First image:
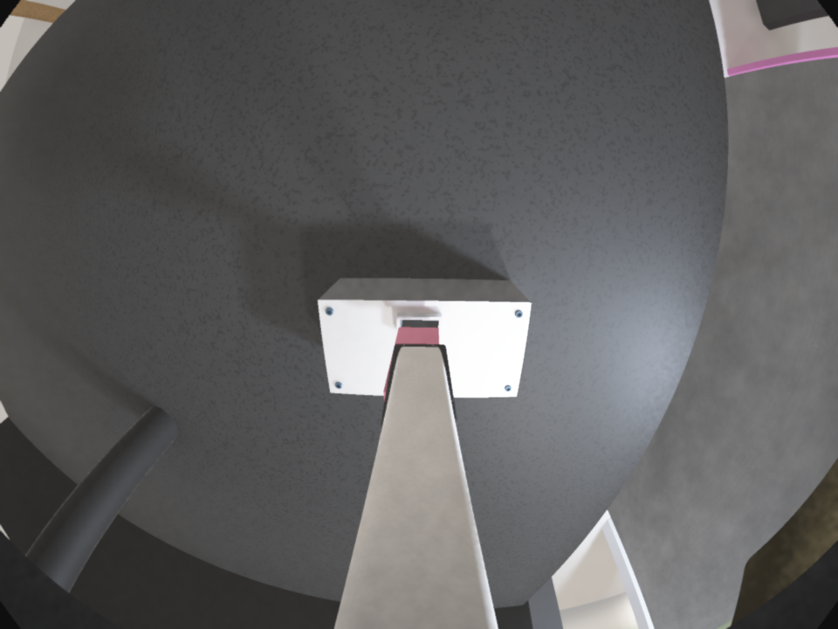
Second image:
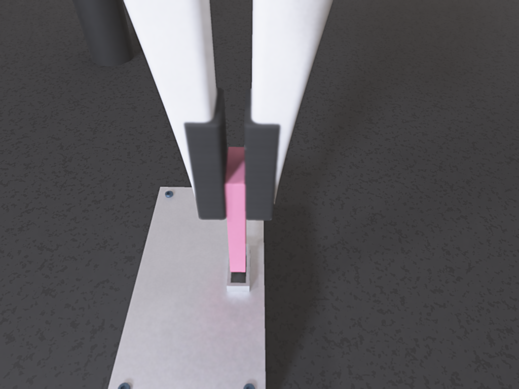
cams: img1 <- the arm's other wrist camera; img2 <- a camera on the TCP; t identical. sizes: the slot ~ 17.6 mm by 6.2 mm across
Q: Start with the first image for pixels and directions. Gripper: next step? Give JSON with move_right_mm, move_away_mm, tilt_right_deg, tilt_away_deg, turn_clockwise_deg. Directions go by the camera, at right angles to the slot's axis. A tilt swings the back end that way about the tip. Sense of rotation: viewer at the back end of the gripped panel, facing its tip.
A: {"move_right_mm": 0.0, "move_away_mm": 0.0, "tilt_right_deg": 0, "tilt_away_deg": 0, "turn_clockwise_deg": 0}
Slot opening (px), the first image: (419, 326)
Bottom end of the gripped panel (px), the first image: (418, 333)
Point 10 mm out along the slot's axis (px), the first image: (418, 335)
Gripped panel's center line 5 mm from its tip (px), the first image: (418, 338)
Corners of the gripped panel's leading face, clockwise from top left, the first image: (398, 326), (438, 327), (438, 339), (398, 339)
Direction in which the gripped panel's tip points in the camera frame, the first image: [0.04, -0.36, 0.93]
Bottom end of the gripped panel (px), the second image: (238, 253)
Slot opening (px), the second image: (239, 264)
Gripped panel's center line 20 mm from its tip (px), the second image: (237, 221)
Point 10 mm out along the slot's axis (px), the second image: (238, 250)
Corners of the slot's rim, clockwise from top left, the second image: (232, 246), (246, 246), (246, 283), (230, 282)
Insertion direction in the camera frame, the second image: [-0.02, 0.68, 0.73]
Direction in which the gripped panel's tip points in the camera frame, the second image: [-0.02, 0.69, 0.73]
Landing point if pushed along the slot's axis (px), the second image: (239, 263)
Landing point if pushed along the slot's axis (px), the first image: (419, 326)
